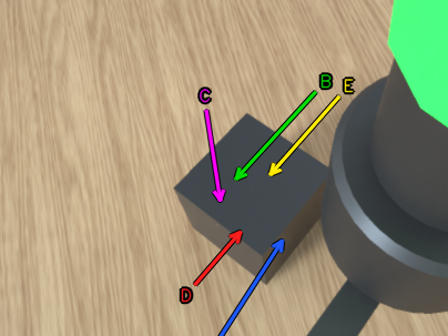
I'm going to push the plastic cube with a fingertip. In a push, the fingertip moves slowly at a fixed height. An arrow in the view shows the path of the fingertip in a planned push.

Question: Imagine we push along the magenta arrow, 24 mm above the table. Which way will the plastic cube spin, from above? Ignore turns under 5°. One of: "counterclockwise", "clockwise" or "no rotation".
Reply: counterclockwise

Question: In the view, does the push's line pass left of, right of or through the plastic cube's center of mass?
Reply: Left of it

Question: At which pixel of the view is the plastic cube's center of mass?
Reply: (256, 201)

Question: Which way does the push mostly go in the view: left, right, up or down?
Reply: down

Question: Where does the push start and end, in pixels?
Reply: From (206, 111) to (220, 200)
